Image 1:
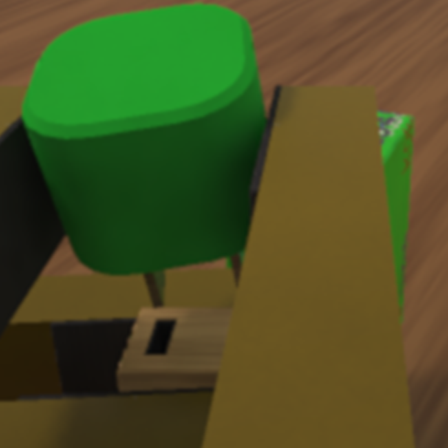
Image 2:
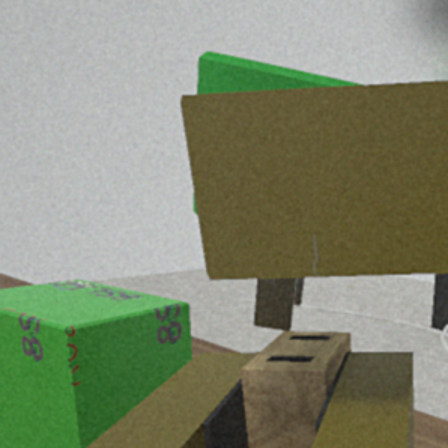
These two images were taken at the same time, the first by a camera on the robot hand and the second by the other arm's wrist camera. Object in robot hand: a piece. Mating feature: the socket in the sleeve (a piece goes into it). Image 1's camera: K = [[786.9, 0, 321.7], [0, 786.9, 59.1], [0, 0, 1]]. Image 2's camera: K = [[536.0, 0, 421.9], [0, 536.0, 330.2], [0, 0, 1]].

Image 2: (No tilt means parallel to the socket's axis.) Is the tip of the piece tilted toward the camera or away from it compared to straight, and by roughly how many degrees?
Away from the camera, 9°
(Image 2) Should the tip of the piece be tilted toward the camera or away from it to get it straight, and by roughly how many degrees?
Toward the camera, 9°
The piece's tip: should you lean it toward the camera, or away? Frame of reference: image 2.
toward
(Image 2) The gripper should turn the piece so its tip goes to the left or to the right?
So the tip goes to the right.
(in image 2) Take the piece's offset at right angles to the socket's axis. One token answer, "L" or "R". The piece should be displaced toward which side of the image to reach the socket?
R
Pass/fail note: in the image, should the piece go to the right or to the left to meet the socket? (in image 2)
To the right
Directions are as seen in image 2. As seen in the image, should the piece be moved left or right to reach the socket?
Right
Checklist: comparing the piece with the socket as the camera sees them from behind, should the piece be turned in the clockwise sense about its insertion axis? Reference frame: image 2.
Yes
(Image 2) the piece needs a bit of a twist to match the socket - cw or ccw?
cw
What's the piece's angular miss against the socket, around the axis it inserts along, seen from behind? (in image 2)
8 degrees counterclockwise
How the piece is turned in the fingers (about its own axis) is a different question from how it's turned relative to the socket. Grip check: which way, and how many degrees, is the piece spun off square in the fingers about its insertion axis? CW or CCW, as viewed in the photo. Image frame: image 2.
CCW 9°
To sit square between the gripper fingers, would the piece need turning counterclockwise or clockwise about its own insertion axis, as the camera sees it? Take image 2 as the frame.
Clockwise
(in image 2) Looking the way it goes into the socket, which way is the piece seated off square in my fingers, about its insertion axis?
Counterclockwise
